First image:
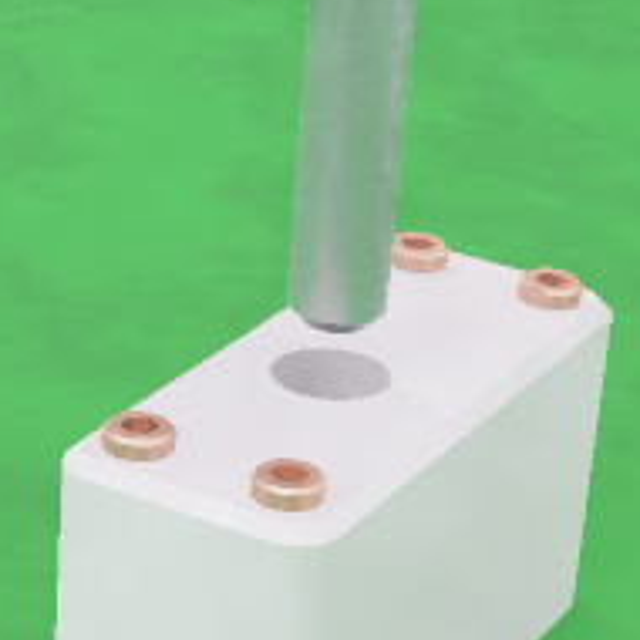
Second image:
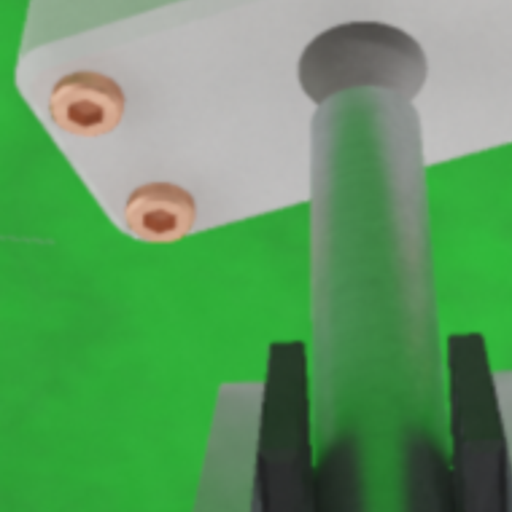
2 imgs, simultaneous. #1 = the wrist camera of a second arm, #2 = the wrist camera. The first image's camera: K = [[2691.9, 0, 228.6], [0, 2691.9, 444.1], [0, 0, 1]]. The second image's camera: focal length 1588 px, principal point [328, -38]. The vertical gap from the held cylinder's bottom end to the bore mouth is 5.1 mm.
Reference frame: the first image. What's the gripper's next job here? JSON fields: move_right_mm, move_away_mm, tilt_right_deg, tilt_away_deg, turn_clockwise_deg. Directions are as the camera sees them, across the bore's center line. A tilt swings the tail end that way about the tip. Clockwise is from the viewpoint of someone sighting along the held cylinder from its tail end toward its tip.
{"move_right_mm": 0.0, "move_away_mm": 0.0, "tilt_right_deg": 0, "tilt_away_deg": 0, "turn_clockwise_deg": 0}
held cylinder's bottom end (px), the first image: [335, 319]
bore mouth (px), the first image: [330, 373]
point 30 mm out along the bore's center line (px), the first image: [359, 38]
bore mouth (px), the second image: [362, 70]
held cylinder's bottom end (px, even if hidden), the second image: [364, 113]
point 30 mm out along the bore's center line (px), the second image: [377, 375]
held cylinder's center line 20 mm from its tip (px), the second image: [374, 315]
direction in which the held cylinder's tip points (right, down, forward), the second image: [-0.02, -0.62, 0.79]
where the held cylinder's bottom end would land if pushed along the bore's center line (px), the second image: [362, 70]
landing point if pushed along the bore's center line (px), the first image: [330, 373]
